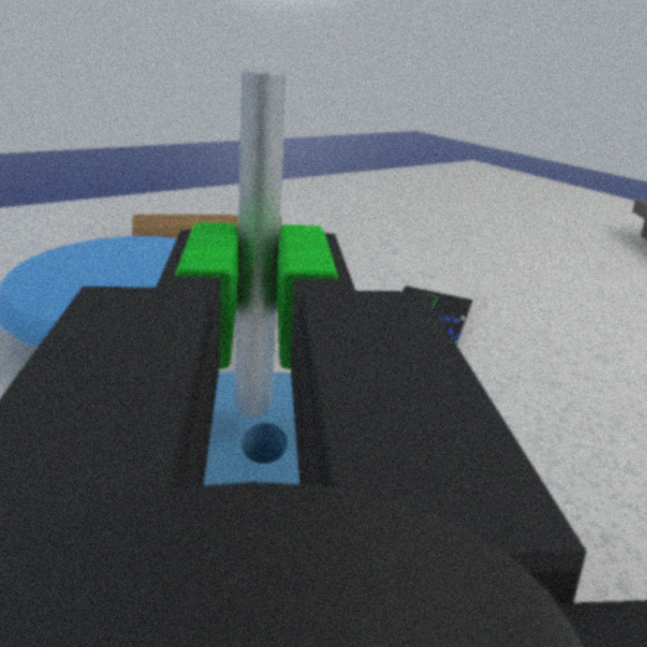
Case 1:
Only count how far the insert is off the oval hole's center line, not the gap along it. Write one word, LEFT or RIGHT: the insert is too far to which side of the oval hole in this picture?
LEFT
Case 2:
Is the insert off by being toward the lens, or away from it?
Away from the lens, 6.5 mm.
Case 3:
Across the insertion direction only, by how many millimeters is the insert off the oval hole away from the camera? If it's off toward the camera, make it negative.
+6.5 mm
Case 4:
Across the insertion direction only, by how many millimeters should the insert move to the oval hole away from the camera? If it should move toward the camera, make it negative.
-6.5 mm
